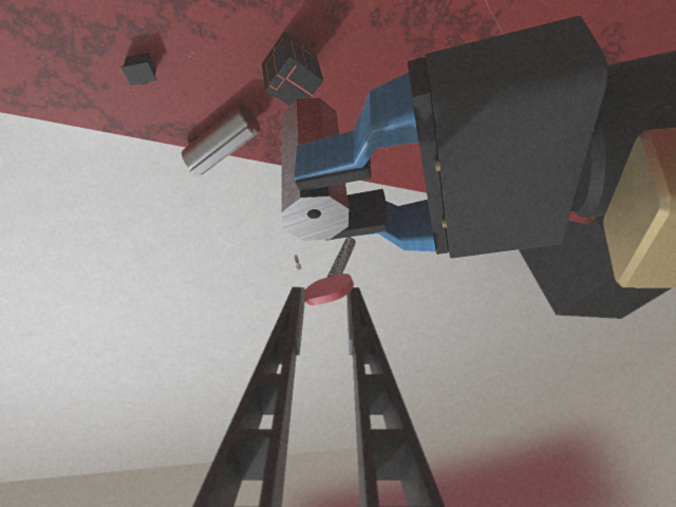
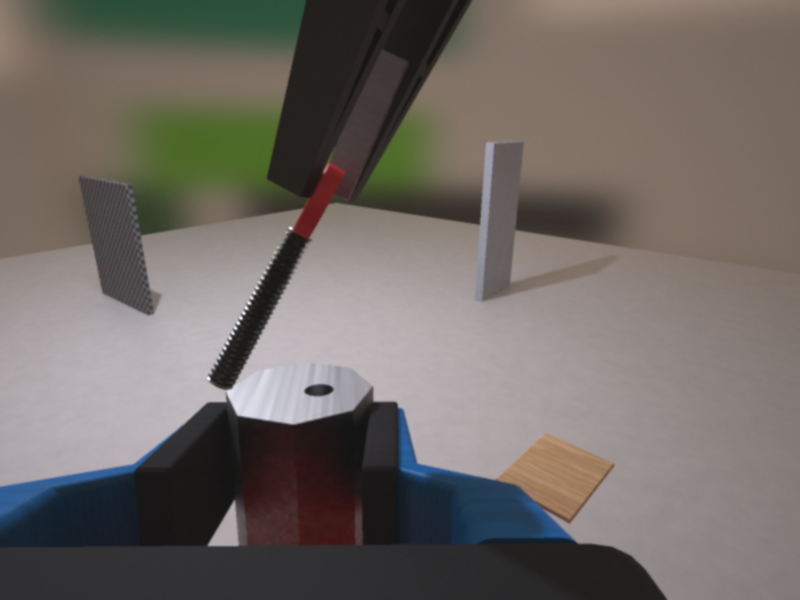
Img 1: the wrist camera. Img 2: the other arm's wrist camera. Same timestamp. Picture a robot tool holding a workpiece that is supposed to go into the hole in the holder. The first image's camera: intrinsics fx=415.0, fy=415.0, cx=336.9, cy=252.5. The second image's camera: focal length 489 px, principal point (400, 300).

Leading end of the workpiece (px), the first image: (350, 241)
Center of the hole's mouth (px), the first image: (314, 214)
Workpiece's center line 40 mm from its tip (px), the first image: (325, 295)
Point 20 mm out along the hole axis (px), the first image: (316, 254)
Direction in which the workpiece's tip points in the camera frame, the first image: [0.24, -0.48, 0.85]
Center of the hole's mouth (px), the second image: (319, 390)
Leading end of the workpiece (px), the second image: (219, 383)
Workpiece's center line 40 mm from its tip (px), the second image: (327, 182)
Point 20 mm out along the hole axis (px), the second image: (315, 293)
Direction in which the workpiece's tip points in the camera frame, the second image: [-0.48, 0.88, 0.03]
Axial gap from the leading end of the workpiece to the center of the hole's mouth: 6.0 mm
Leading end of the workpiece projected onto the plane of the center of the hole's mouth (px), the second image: (222, 414)
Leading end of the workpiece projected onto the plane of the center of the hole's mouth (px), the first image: (349, 230)
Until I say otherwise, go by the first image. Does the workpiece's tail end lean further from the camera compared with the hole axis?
No
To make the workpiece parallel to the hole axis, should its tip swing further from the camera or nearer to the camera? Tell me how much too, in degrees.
Nearer, 26 degrees
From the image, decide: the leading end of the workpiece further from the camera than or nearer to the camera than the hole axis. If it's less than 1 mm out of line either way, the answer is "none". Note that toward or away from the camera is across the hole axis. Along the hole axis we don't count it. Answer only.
Further
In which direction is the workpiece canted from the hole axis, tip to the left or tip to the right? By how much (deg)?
Right, 17 degrees
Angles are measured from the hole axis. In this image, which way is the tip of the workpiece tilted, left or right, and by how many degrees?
Right, 17 degrees
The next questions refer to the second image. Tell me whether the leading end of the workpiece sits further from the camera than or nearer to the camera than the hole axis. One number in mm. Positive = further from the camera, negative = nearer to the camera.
-6.1
